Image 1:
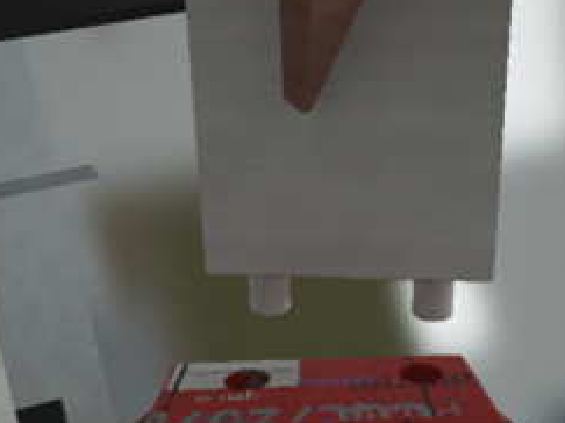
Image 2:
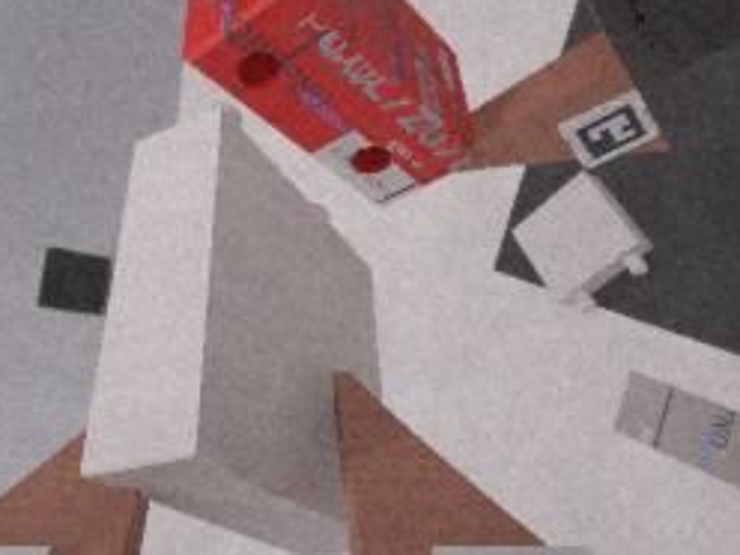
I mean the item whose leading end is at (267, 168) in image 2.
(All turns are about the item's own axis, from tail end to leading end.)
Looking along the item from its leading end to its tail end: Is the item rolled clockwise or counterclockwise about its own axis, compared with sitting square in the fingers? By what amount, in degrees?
31° clockwise
